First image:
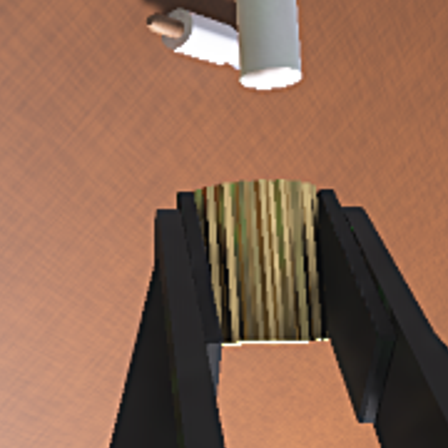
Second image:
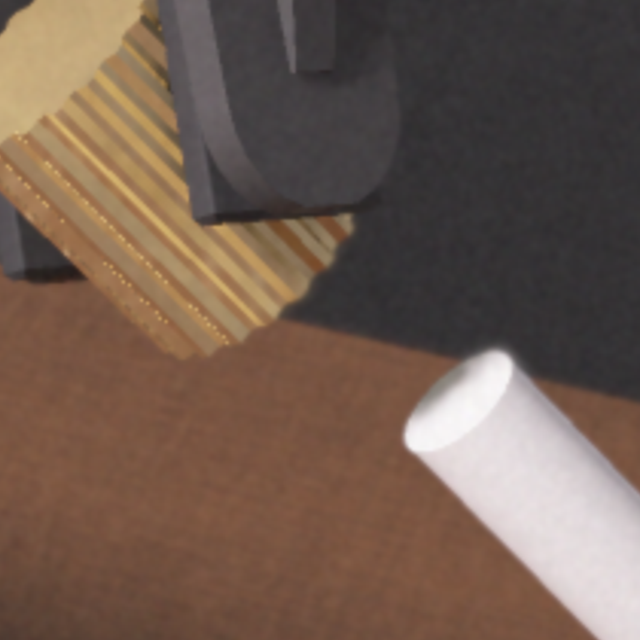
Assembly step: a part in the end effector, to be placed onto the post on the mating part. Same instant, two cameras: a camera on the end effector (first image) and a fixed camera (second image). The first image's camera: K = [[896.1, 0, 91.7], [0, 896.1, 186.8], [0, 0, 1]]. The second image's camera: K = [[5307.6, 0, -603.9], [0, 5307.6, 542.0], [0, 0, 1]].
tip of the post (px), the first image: (270, 78)
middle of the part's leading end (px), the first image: (251, 191)
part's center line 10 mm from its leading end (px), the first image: (256, 267)
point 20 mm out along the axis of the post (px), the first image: (280, 224)
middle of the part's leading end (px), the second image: (259, 257)
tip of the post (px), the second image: (458, 401)
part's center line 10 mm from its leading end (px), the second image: (154, 151)
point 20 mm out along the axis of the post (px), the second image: (251, 189)
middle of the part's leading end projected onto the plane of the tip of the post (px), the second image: (417, 418)
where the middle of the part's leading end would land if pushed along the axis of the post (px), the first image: (245, 80)
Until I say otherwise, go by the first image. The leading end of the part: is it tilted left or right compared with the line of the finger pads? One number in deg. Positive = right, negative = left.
-1
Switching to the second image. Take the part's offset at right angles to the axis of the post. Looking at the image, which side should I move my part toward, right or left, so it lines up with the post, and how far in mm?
Right, 2.5 mm
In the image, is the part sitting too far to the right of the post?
No
